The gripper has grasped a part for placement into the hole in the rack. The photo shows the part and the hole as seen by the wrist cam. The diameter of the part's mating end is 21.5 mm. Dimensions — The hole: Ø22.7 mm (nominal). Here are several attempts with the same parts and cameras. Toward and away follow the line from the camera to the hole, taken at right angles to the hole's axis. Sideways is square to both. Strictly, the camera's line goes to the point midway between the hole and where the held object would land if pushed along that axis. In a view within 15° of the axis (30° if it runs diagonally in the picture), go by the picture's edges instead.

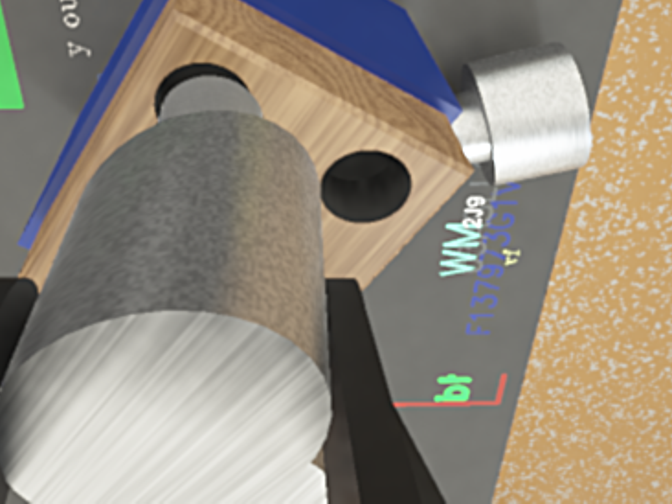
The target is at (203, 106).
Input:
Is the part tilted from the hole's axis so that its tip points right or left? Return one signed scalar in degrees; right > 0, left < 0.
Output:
+2.4
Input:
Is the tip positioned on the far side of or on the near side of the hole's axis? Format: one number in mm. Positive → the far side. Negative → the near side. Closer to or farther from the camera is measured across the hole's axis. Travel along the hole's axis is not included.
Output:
-3.8
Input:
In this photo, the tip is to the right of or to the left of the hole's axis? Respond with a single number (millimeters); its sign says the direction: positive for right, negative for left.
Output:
+2.3
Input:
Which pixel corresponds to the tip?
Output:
(212, 117)

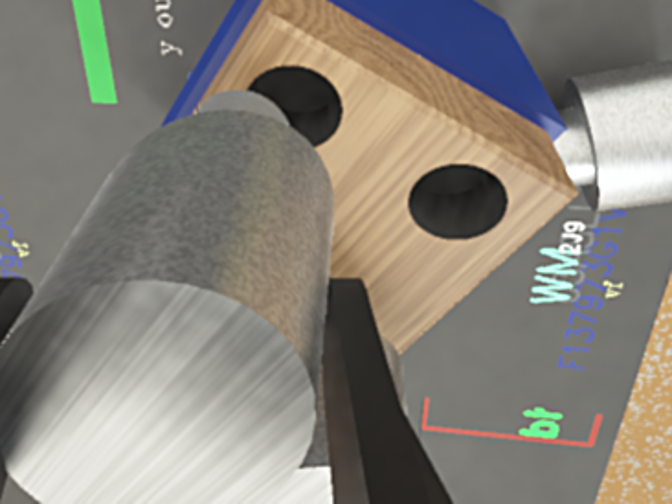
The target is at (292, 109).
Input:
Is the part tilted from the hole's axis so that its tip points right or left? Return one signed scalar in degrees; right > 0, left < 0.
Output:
+1.9
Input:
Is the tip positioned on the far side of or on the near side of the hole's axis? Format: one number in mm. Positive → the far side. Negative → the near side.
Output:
+1.9
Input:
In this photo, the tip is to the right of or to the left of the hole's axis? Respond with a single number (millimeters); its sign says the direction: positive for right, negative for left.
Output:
-9.7
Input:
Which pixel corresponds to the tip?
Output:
(241, 132)

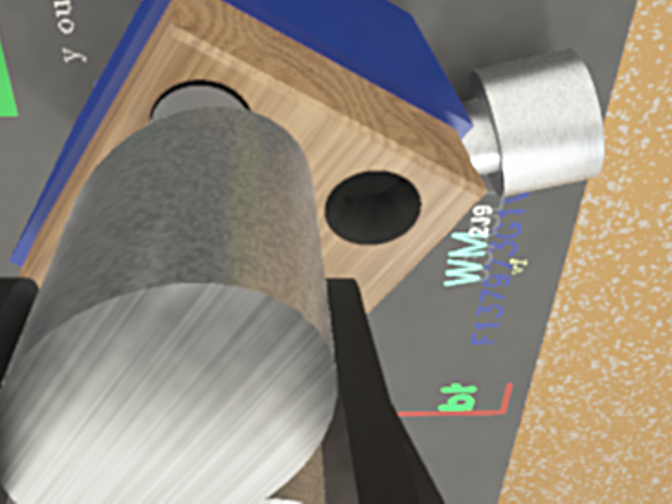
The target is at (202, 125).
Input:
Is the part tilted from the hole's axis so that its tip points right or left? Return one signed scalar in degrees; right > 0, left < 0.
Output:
+0.2
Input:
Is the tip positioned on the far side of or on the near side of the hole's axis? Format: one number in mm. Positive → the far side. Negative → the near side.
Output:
0.0
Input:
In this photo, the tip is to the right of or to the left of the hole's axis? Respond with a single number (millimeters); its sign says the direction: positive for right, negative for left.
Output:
0.0
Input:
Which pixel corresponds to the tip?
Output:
(201, 127)

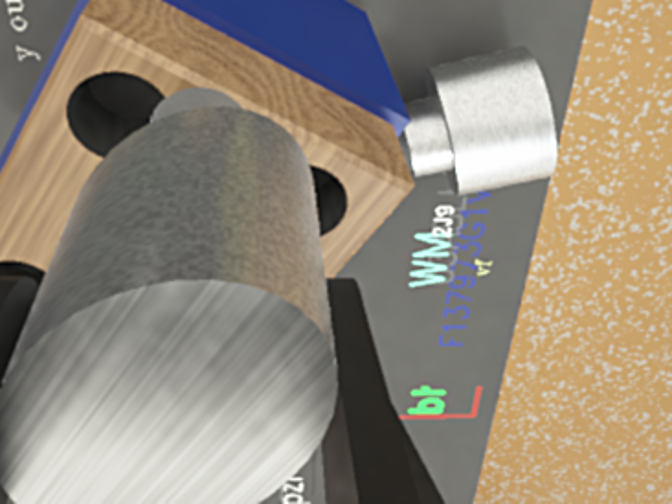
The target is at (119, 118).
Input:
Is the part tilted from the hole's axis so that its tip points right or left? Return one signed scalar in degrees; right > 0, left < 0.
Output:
0.0
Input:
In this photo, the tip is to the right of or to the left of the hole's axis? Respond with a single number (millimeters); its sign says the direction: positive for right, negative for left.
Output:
+17.2
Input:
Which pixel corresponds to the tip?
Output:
(201, 129)

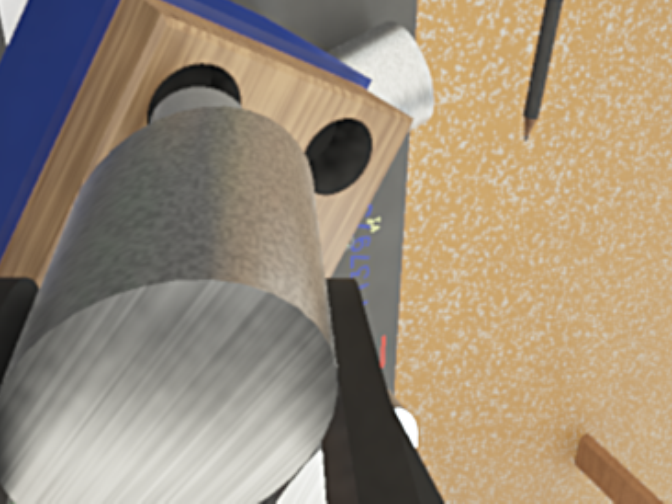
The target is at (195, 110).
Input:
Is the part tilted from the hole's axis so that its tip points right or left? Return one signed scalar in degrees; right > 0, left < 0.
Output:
+25.1
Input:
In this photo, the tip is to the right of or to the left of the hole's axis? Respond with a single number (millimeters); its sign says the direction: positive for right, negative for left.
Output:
-1.8
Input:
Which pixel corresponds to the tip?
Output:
(201, 129)

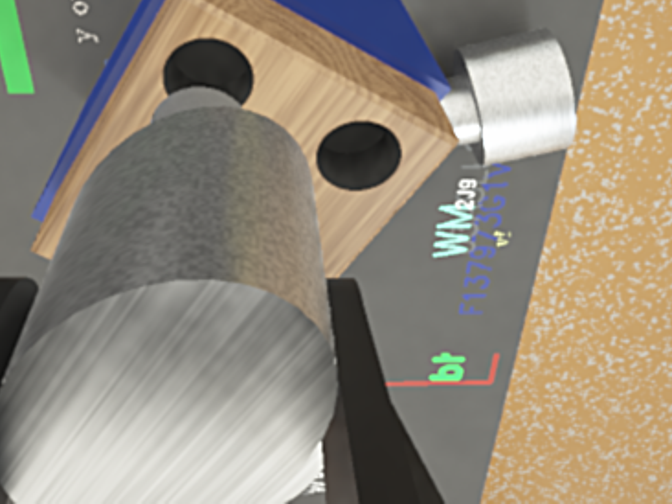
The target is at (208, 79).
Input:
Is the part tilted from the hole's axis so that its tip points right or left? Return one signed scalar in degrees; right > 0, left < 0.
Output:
0.0
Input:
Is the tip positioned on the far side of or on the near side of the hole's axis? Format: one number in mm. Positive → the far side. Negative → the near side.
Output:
0.0
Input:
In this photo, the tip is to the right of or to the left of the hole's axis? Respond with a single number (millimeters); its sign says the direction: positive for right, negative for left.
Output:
0.0
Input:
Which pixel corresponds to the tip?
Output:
(201, 129)

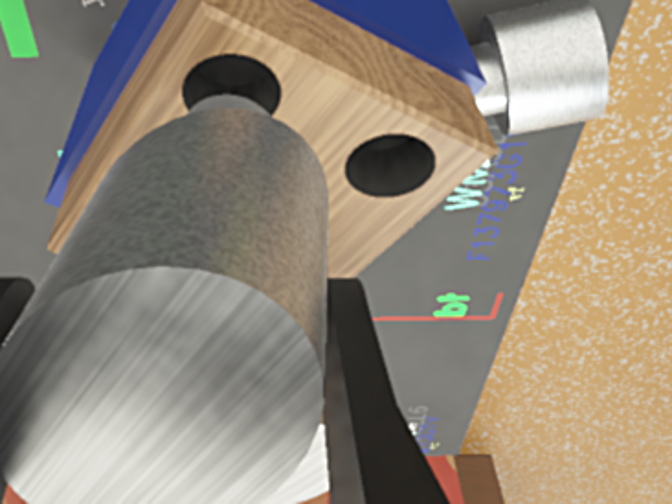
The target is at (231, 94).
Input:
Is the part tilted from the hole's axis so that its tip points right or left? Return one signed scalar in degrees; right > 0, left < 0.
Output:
+7.8
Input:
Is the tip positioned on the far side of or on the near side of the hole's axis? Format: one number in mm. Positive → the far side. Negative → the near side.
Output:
+3.2
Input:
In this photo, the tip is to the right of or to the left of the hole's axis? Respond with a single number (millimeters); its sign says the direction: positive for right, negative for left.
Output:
+0.2
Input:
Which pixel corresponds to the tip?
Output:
(230, 137)

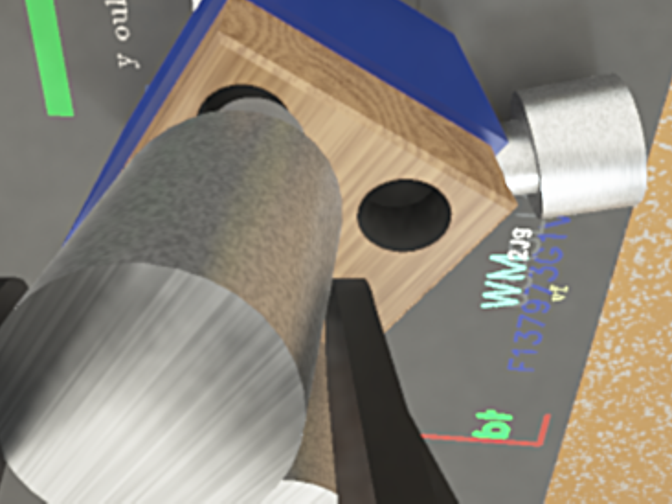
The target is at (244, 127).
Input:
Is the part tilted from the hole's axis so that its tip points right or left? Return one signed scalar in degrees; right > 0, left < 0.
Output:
+9.2
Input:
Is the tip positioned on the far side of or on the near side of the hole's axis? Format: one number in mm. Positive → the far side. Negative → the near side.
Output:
-3.5
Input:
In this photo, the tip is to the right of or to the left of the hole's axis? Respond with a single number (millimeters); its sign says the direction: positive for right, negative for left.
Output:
+3.8
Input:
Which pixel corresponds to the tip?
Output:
(259, 141)
